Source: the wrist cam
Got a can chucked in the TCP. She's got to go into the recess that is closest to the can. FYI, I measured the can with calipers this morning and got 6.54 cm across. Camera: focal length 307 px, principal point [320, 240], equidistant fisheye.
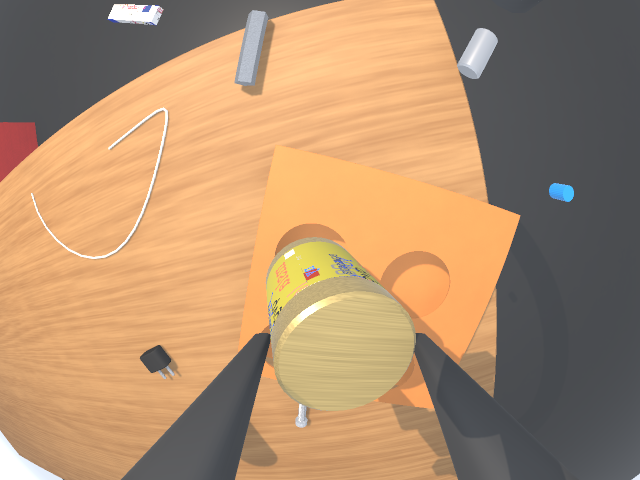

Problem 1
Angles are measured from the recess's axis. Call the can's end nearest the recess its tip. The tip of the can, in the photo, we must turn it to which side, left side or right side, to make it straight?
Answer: right
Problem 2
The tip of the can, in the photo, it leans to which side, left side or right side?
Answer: left
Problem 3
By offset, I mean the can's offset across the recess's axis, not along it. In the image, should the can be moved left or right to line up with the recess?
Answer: Left
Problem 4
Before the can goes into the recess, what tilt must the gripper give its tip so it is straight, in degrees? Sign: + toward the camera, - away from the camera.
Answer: +4°
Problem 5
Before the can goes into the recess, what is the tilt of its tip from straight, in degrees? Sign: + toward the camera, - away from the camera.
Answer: -4°
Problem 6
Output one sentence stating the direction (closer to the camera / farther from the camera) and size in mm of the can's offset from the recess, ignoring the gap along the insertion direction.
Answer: The can is 3.3 mm closer to the camera.
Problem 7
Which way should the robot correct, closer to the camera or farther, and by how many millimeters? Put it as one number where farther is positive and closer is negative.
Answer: +3.3 mm
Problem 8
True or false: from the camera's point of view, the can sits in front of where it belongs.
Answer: True
